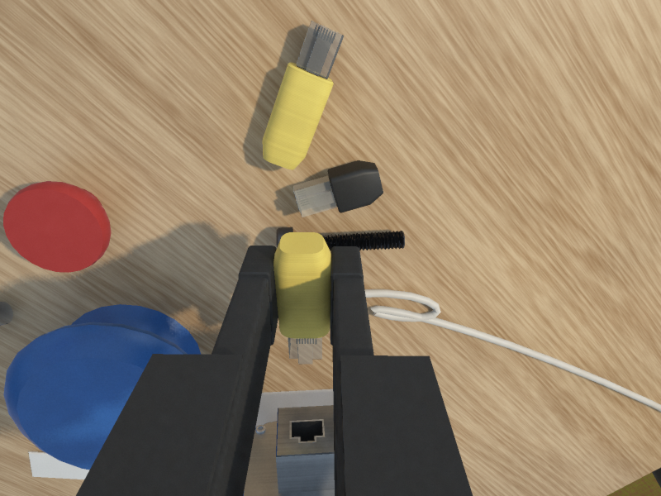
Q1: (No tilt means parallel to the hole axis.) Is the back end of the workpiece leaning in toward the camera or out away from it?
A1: toward
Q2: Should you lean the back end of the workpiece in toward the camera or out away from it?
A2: away
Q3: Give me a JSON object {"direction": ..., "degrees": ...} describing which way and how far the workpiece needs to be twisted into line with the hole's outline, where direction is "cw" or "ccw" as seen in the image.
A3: {"direction": "ccw", "degrees": 4}
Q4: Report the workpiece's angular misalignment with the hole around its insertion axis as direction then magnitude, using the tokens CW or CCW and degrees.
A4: CW 4
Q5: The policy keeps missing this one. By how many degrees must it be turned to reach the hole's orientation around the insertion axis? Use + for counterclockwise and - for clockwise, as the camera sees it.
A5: 4°
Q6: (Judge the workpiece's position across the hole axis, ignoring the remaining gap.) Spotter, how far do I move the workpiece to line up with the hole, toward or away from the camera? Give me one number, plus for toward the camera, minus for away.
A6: +5.0 mm
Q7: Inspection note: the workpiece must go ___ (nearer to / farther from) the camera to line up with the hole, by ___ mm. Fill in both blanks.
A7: Nearer to, 5.0 mm
